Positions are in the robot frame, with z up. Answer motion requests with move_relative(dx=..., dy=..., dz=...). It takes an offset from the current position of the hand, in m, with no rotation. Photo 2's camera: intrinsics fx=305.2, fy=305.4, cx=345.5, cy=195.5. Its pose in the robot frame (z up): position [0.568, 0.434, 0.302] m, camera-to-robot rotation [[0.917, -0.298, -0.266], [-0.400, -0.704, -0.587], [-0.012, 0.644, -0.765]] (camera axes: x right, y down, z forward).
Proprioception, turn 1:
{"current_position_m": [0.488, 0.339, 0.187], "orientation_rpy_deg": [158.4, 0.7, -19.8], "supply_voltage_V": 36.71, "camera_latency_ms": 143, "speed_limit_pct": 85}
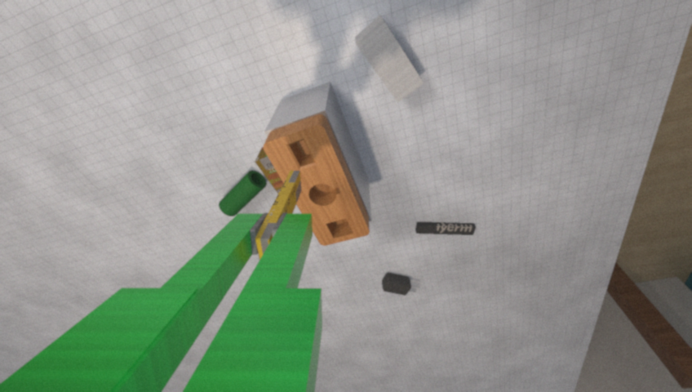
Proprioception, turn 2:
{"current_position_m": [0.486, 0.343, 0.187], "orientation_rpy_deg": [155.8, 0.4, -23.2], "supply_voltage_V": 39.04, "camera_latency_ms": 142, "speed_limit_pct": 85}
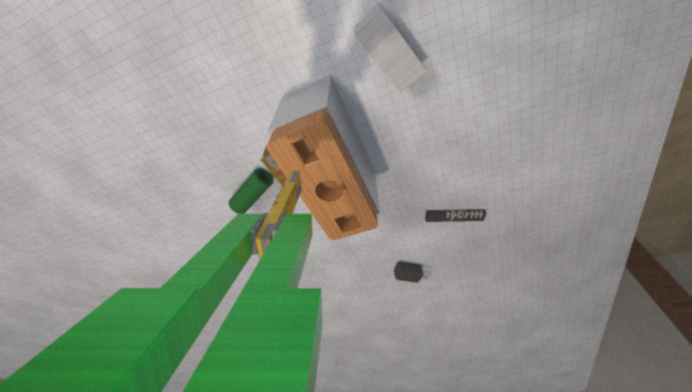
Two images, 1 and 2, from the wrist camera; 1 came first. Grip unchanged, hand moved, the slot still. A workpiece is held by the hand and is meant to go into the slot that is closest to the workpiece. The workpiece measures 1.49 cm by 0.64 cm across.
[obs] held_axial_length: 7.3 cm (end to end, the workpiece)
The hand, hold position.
move_relative(dx=0.000, dy=0.000, dz=0.000)
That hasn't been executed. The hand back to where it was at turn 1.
move_relative(dx=0.002, dy=-0.004, dz=0.000)
